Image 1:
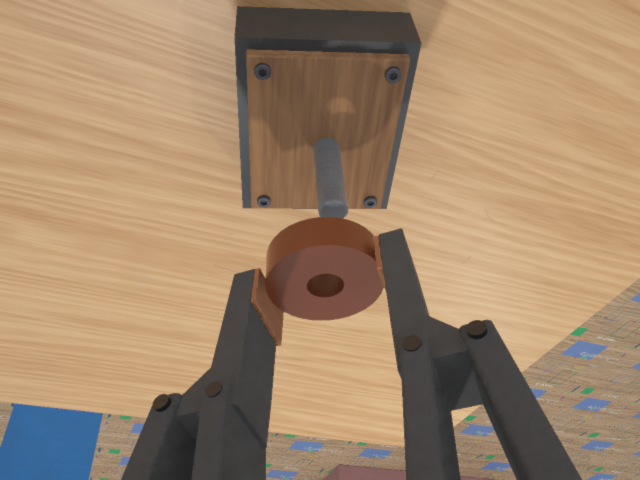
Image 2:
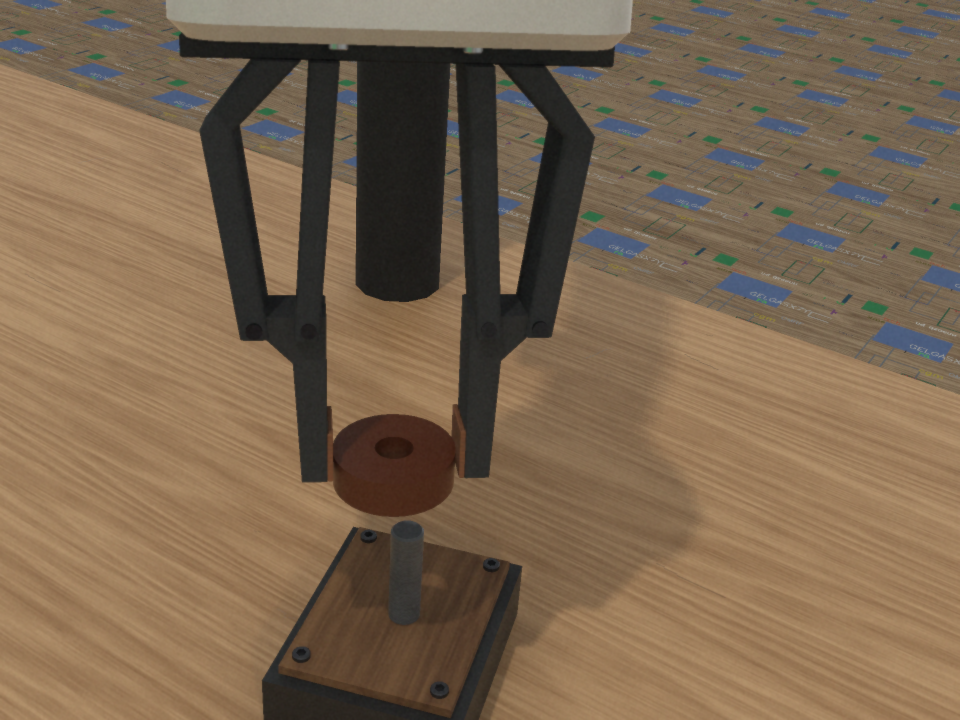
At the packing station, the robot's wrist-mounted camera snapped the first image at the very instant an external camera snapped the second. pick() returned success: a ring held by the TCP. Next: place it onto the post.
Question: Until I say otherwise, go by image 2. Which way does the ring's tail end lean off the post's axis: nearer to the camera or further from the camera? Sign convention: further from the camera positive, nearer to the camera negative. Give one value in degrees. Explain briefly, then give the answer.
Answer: If it were straight, the ring would be seen about 53° from end-on
It's seen about 54° from end-on
Its tail end leans 54 - 53 = 1° further from the camera, so its leading end points nearer to the camera
=> 1
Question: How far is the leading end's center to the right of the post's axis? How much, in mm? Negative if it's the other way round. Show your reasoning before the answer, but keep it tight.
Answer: Leading end at (393, 479), post at (407, 529)
Gap along the axis ≈ 19.6 mm
Pushed straight on, it lands at (392, 529)
Its miss has a component of 15.6 px to the left
Scale that way ≈ 3.13 px/mm
Offset = 15.6 / 3.13 = 5.0 mm
=> -5.0
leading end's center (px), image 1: (323, 257)
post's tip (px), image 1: (333, 212)
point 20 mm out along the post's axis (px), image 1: (338, 255)
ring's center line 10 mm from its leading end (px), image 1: (325, 280)
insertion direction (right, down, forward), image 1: [-0.06, -0.73, 0.68]
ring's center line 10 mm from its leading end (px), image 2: (394, 453)
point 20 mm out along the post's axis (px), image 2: (409, 479)
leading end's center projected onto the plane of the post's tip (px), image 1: (319, 215)
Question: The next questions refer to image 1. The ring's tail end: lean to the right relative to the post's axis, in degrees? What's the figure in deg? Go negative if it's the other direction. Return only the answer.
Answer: -1
